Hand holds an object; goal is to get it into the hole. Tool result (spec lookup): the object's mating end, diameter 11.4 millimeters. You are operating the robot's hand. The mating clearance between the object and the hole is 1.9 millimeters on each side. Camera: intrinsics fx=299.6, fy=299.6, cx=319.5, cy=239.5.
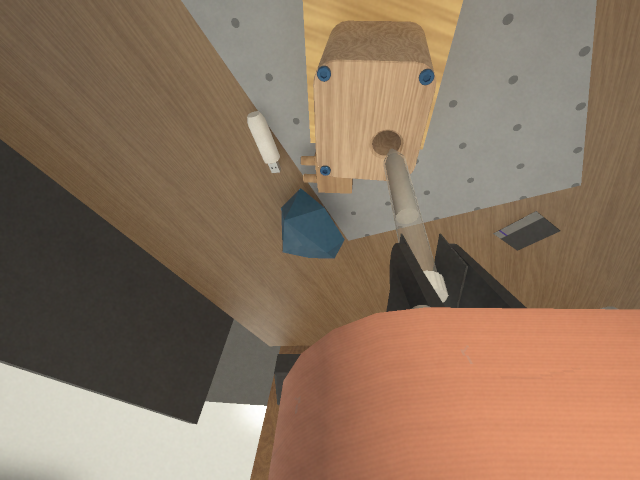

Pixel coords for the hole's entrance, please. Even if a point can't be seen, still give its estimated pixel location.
(386, 145)

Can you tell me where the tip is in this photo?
(391, 150)

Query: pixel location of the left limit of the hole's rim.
(372, 146)

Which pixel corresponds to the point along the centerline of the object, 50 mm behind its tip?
(407, 217)

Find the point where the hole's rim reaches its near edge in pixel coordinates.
(386, 132)

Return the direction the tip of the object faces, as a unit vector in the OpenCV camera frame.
[0.02, -0.77, 0.64]

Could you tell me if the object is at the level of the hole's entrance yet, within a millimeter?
Yes

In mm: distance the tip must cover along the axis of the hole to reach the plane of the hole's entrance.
0 mm

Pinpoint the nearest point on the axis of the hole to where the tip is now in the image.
(386, 145)

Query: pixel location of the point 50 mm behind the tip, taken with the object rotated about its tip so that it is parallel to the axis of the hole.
(392, 216)

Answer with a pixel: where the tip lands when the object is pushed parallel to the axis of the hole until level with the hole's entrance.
(391, 150)

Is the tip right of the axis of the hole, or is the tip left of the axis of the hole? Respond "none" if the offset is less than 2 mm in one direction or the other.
Right

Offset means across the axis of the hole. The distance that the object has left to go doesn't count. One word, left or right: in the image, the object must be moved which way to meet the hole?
left

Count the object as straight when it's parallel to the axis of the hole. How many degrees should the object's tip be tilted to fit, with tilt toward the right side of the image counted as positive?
7°

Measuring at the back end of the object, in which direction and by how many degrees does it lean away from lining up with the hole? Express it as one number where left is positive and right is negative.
-7°

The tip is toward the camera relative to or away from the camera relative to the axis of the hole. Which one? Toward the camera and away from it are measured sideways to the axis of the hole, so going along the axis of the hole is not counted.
Away

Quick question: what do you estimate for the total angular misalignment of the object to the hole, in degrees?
7 degrees
